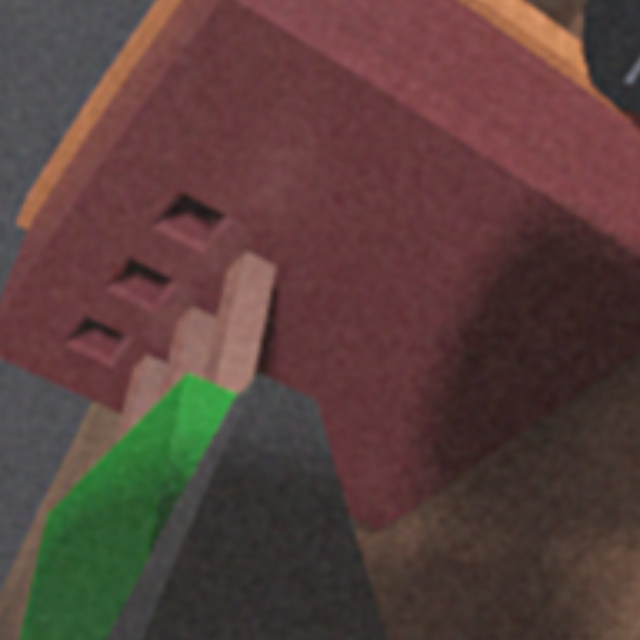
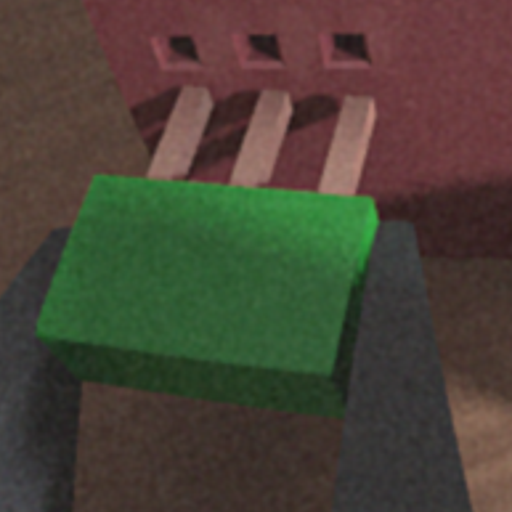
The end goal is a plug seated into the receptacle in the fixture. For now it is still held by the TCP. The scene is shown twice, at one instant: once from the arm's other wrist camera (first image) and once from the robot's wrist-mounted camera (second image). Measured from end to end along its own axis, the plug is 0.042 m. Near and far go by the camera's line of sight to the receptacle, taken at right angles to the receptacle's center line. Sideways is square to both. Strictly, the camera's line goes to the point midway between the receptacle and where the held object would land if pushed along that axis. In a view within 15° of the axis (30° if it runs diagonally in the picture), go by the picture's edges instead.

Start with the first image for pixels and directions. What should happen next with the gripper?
Tilt the plug's back end 5° towards the camera, pivoting on its leading end. Shift the plug 7.2 mm left. Then push it straight in.
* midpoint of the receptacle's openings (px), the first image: [141, 285]
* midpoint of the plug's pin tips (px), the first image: [199, 320]
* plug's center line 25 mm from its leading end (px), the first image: [153, 527]
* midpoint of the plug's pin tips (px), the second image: [277, 99]
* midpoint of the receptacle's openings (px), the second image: [258, 51]
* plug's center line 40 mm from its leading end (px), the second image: [193, 365]
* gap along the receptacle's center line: 2.3 mm
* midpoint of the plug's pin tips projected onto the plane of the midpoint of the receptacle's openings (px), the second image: [280, 87]
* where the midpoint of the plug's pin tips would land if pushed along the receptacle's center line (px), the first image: [203, 305]
